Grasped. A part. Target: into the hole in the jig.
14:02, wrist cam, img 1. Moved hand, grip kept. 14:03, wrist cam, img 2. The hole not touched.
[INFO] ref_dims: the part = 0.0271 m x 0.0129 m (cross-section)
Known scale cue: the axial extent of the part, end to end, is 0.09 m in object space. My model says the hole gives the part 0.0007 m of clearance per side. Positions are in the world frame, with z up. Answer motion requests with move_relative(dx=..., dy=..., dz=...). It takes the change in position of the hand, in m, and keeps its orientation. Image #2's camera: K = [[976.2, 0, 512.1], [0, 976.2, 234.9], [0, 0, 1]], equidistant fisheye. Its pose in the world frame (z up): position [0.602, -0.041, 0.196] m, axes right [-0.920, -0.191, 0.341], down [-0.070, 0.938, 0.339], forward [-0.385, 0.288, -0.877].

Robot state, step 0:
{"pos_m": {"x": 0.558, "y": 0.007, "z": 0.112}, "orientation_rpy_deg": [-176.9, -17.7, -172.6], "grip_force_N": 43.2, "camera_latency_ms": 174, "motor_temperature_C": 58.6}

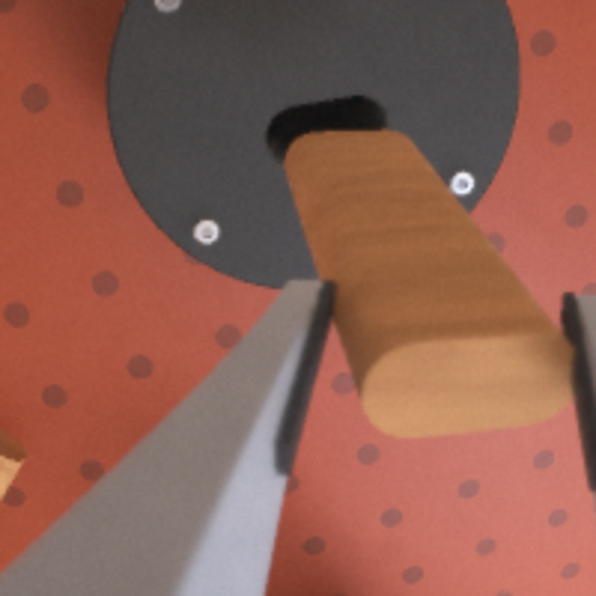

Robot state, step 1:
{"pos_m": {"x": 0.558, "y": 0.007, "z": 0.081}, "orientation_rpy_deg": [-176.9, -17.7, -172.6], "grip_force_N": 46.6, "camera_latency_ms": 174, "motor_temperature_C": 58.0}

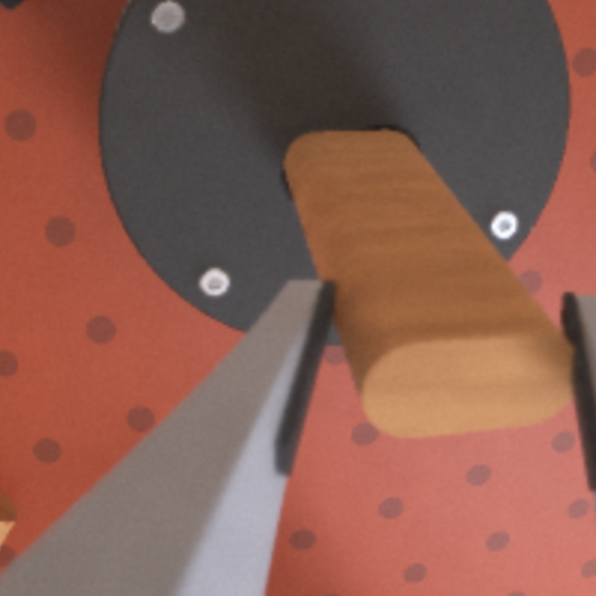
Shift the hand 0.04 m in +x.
move_relative(dx=0.040, dy=0.000, dz=0.000)
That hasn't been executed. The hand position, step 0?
{"x": 0.558, "y": 0.007, "z": 0.112}
